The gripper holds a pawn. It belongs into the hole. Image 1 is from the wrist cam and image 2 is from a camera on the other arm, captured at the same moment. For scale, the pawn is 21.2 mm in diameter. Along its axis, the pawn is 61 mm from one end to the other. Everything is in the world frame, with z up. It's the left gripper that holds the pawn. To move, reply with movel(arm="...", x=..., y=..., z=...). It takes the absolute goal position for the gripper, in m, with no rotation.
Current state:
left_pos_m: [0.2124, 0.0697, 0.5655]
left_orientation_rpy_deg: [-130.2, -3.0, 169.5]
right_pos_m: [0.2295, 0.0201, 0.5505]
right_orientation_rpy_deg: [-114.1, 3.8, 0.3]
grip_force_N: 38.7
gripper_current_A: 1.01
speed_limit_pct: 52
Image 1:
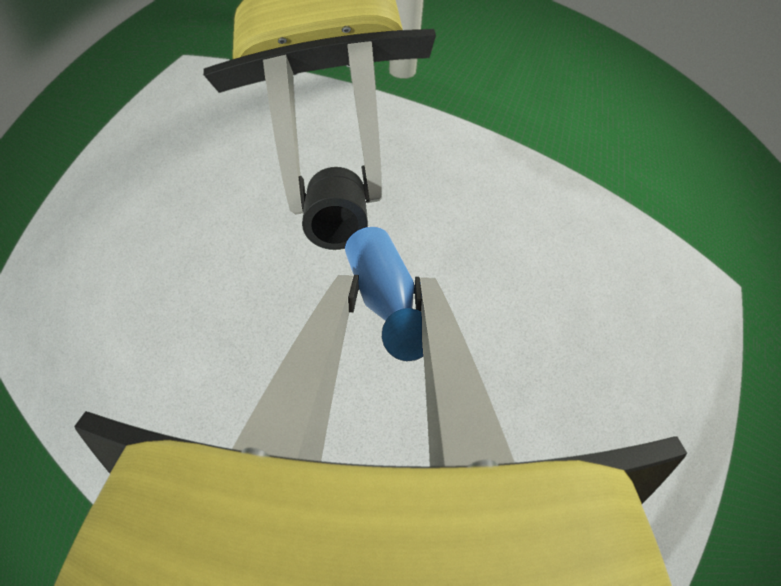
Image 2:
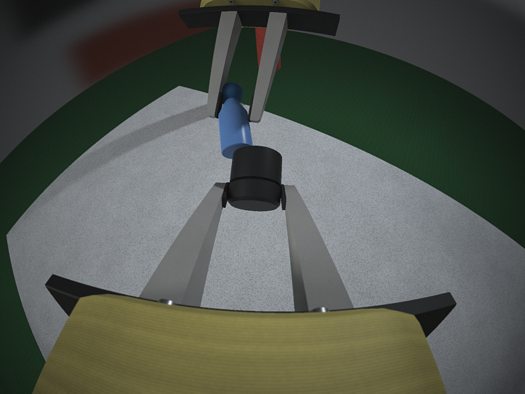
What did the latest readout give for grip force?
38.7 N
